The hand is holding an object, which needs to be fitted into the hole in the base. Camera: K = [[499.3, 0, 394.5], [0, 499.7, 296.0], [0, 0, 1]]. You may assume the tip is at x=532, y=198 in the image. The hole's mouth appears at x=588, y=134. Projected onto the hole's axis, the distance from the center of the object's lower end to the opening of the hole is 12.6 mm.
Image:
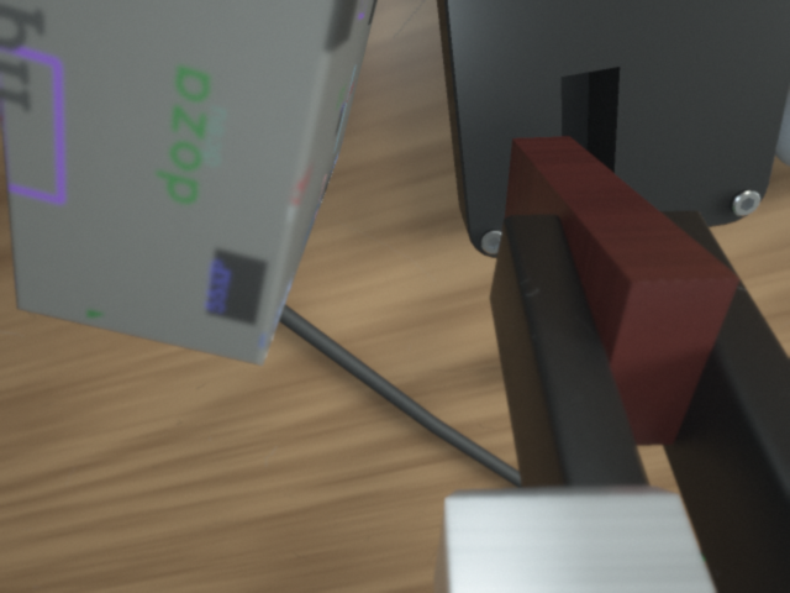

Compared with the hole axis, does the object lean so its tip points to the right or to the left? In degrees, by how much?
1 degree left
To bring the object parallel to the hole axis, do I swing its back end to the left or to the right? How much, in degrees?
1 degree left
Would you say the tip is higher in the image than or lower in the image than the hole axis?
Lower
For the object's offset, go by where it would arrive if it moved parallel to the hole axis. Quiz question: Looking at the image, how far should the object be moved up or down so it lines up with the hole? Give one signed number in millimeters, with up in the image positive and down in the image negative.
+9.4 mm
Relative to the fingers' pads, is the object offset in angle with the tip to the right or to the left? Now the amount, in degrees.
2 degrees left
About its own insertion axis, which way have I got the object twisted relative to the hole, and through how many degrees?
Clockwise, through 8 degrees.
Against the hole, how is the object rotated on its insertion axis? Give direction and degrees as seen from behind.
Clockwise 8°
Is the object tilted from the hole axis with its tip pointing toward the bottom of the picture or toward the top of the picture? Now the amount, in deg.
3 degrees up
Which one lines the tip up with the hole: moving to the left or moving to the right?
Right
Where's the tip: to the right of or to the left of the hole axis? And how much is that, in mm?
13.5 mm left
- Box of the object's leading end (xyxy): [500, 136, 569, 252]
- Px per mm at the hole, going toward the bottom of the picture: 5.0
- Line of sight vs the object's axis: 27 degrees
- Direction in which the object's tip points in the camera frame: [-0.03, -0.54, 0.84]
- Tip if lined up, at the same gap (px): x=611, y=149
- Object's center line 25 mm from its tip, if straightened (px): x=572, y=252
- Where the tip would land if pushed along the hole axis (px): x=518, y=179
